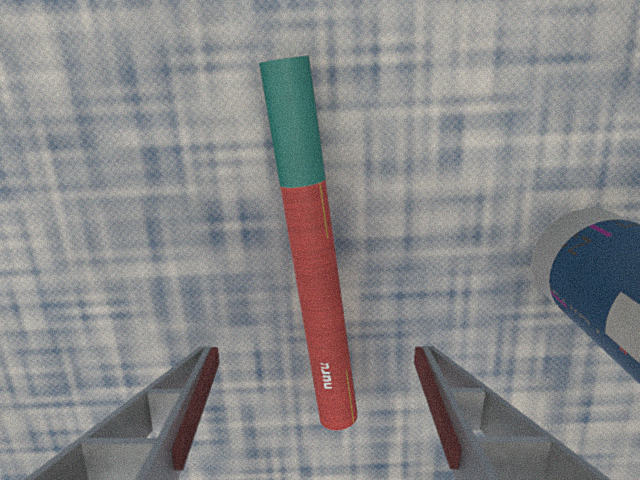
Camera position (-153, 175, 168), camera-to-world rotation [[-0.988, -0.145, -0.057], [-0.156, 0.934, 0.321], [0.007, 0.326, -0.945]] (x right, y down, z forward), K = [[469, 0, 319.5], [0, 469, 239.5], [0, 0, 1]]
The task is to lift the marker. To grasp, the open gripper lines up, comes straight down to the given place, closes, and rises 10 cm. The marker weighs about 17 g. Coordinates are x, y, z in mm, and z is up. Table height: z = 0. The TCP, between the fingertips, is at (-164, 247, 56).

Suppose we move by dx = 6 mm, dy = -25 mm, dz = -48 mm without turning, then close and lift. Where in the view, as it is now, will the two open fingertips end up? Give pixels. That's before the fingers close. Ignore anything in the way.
(234, 217) and (386, 217)

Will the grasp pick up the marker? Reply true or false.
true
